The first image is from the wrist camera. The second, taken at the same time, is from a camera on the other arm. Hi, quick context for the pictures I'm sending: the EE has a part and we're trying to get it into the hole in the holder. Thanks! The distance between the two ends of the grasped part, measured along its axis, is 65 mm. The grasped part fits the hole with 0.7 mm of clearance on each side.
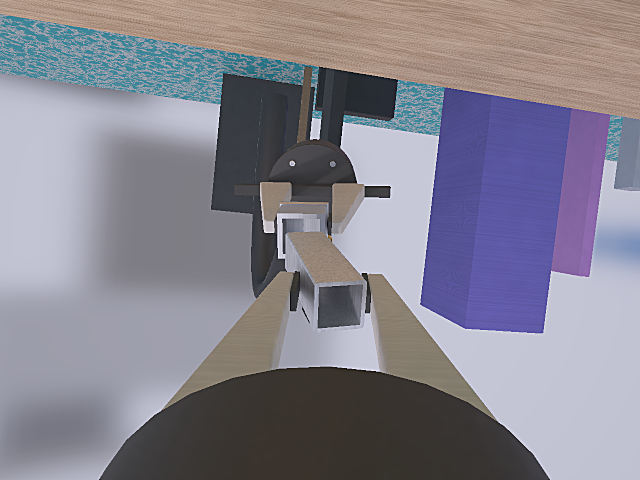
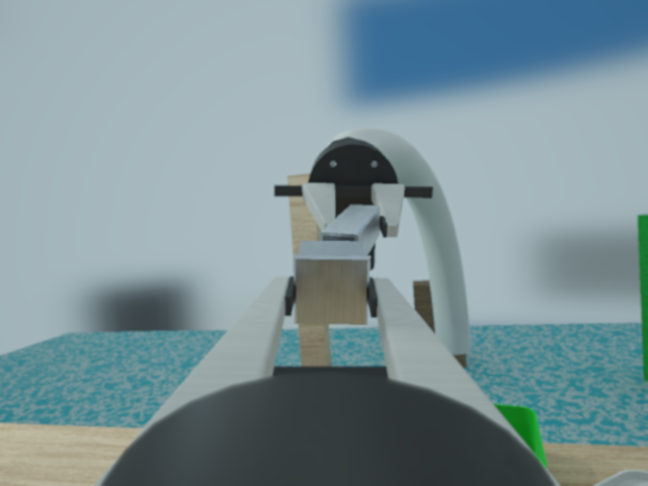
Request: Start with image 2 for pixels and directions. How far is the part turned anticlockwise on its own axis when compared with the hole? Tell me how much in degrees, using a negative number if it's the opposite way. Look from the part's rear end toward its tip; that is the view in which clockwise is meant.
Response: -2
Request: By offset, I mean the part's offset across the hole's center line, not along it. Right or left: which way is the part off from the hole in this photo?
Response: It's off to the right.
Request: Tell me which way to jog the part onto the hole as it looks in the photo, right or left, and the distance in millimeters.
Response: Left, 3.5 millimeters
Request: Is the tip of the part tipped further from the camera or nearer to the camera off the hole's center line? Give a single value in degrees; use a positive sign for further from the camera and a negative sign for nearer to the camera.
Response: -1
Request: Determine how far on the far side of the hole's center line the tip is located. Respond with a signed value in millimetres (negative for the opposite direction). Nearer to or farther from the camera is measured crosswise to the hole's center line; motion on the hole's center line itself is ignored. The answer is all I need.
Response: 0.2
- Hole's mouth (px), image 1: (301, 236)
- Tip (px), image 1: (304, 250)
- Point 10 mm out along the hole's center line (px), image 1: (299, 242)
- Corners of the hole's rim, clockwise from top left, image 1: (282, 218), (320, 219), (319, 254), (282, 253)
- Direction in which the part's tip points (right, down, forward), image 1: [-0.24, -0.30, 0.93]
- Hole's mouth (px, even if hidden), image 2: (331, 269)
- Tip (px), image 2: (338, 252)
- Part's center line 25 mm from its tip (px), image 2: (350, 238)
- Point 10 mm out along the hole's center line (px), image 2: (331, 261)
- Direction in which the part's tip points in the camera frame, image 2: [-0.29, 0.29, -0.91]
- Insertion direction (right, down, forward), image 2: [-0.02, 0.32, -0.95]
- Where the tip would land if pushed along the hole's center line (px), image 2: (339, 269)
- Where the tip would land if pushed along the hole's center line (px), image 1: (307, 236)
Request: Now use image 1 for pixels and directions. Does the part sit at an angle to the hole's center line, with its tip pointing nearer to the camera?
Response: No
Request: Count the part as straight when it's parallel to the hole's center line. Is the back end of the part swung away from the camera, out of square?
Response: No
